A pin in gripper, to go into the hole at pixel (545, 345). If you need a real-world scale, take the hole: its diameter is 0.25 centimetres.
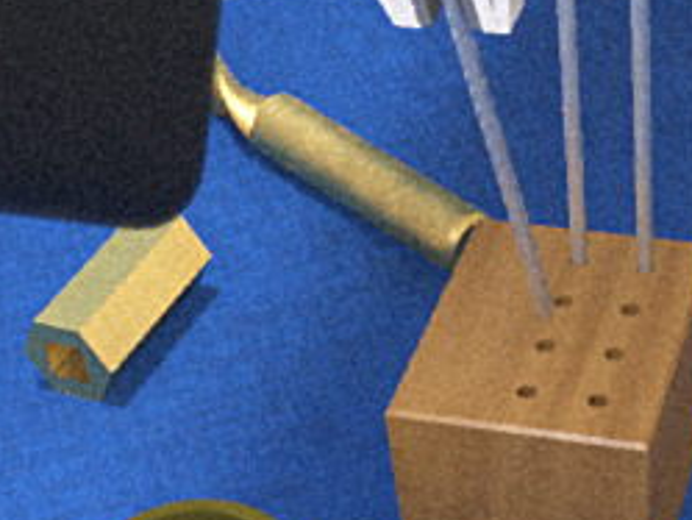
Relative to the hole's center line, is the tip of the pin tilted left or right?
Right

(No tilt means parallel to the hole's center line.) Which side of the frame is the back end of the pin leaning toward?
Left

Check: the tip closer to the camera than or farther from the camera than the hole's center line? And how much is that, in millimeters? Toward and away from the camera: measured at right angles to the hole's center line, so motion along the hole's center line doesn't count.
3 mm farther

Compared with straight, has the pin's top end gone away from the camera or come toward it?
Toward

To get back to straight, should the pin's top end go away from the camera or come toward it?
Away

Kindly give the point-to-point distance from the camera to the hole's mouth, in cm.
23.0 cm

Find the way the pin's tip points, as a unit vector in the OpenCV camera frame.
[0.21, 0.57, 0.79]

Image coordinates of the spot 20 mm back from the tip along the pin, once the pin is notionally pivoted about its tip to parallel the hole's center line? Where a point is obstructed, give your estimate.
x=541, y=192

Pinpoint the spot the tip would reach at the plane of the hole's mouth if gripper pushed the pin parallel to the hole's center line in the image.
x=551, y=329
